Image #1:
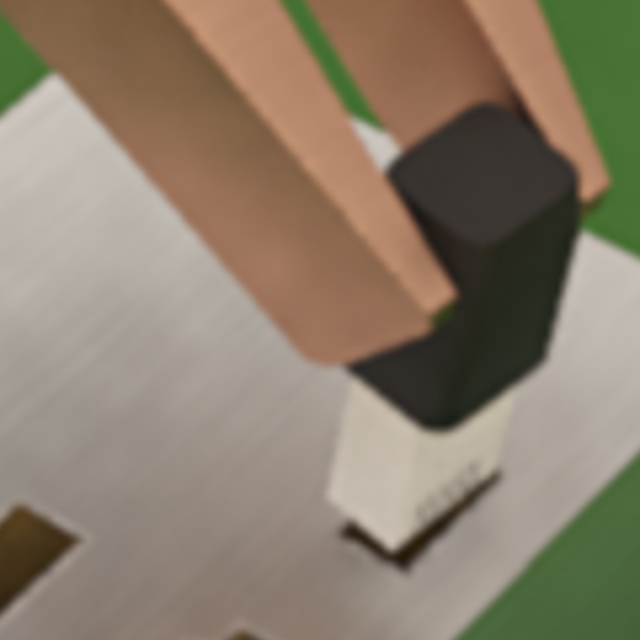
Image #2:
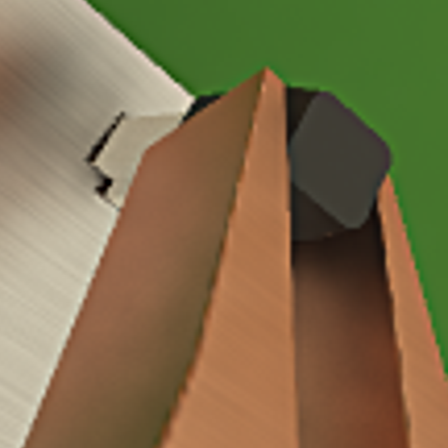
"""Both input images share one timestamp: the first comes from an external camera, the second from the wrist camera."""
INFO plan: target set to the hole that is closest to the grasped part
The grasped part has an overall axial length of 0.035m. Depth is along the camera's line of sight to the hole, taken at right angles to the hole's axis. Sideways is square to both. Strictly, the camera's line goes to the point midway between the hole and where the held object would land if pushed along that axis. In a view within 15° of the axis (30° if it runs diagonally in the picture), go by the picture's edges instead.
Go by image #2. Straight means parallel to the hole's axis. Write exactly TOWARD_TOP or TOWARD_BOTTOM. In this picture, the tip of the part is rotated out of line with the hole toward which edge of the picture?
TOWARD_BOTTOM

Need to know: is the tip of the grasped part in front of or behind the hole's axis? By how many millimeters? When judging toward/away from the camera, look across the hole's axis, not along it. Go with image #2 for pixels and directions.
in front, 0.2 mm

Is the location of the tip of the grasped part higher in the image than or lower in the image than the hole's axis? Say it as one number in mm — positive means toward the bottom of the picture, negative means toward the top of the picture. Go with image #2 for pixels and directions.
0.7

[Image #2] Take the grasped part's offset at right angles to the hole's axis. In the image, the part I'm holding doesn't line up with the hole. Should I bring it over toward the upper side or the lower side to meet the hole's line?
upper
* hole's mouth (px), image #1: (420, 504)
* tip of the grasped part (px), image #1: (411, 486)
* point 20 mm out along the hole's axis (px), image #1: (389, 321)
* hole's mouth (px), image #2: (138, 162)
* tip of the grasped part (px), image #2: (141, 170)
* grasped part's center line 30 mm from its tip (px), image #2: (308, 162)
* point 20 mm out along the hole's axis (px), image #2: (236, 206)
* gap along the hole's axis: 1.6 mm
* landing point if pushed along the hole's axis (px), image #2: (134, 167)
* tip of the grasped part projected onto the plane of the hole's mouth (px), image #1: (413, 500)
